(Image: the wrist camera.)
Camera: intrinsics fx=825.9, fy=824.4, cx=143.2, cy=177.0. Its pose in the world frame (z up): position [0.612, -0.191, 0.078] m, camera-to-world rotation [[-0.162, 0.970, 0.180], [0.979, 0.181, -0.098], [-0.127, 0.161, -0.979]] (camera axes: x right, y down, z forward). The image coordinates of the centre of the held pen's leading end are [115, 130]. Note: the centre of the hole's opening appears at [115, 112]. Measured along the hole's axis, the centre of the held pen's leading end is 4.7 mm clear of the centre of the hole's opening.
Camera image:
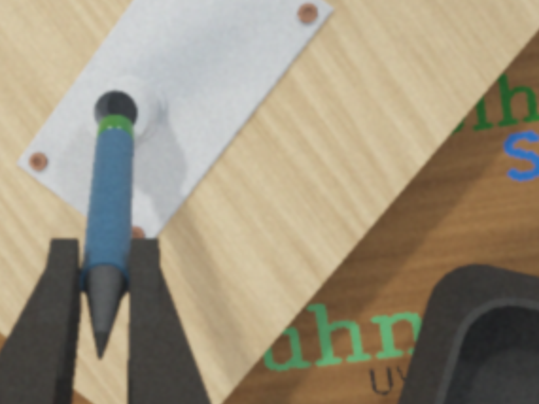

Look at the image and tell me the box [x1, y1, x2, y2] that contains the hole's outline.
[93, 89, 138, 135]
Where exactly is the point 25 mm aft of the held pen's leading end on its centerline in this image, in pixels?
[112, 174]
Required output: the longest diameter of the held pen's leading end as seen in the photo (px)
30
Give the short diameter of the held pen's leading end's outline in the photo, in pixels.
27
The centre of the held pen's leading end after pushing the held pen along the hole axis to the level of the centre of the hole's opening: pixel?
[118, 128]
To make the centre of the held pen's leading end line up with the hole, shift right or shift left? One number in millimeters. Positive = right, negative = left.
-1
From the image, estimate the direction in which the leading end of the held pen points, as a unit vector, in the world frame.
[-0.31, -0.17, -0.93]
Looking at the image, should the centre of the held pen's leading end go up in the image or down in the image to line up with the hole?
up
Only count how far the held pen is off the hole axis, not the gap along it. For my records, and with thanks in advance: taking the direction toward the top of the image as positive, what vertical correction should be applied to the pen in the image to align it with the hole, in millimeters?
+4 mm
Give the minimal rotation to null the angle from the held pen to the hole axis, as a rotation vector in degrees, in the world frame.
[10, -18, 0]
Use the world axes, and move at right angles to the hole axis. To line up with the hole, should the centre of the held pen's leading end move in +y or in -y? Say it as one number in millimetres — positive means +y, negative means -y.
-1
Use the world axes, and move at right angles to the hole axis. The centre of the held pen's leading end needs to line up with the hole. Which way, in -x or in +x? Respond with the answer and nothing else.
-x
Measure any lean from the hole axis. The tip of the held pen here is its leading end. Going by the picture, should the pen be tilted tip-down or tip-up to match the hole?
tip-down
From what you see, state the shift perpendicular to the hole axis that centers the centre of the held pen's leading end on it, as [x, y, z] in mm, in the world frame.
[-4.2, -1.4, 0.0]
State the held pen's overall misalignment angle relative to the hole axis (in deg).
21.0
